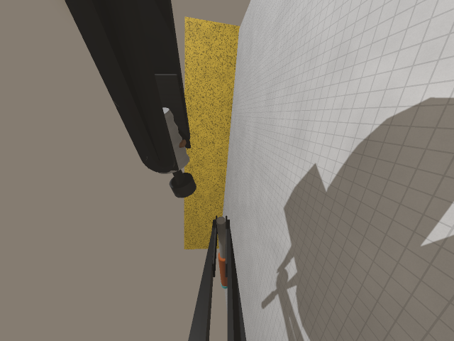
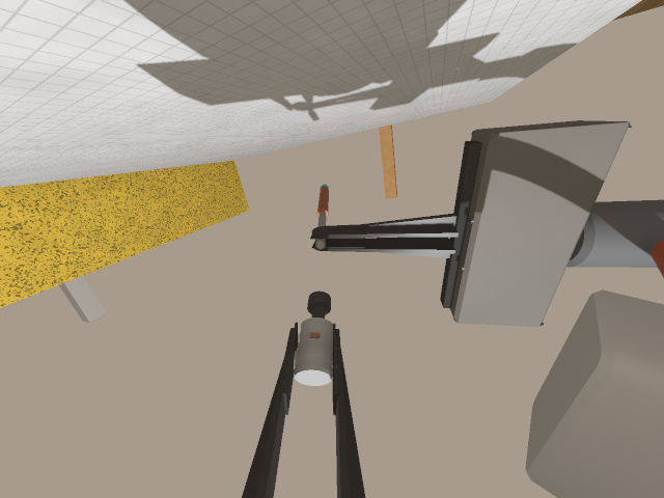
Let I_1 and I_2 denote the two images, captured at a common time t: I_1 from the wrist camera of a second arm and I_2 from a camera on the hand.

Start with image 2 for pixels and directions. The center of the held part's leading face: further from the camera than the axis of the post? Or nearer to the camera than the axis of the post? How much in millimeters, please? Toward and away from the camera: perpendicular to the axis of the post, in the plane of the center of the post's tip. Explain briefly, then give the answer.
Image 2: leading end at (319, 298), post at (320, 246)
Image 1: leading end at (185, 189), post at (220, 219)
Let g be the gap along the axis, d the offset away from image 2's camera, and s the offset to the right in image 2
s ≈ 1.9 mm
In image 2 it looks 33.6 mm out along the axis: 0.48 g + 0.88 d - 0.01 s = 33.6
In image 1 it looks -21.4 mm across the axis (right is positive): -0.97 d - 0.25 s = -21.4
Solving: g = 30.5 mm, d = 21.6 mm
=> further, 21.6 mm
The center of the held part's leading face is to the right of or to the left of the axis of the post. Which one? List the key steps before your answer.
Leading end at (319, 298), post at (320, 246)
Gap along the axis ≈ 30.8 mm
Pushed straight on, it lands at (321, 271)
Its miss has a component of 2.6 px to the right
Scale that way ≈ 1.36 px/mm
Offset = 2.6 / 1.36 = 1.9 mm
=> right
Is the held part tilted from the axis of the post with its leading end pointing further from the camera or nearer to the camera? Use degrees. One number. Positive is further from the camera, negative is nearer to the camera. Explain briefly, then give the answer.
If it were straight, the held part would be seen about 41° from end-on
It's seen about 51° from end-on
Its tail end leans 51 - 41 = 10° further from the camera, so its leading end points nearer to the camera
=> -10
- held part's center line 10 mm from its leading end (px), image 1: (180, 178)
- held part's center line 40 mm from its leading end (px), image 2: (314, 359)
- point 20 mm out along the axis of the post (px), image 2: (319, 260)
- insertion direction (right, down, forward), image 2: [-0.01, -0.49, 0.87]
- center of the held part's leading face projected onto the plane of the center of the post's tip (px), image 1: (192, 217)
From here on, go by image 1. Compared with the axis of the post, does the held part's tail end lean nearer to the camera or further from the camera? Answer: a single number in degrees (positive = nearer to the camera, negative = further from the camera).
-5
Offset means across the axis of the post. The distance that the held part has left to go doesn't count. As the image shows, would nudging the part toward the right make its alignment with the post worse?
No
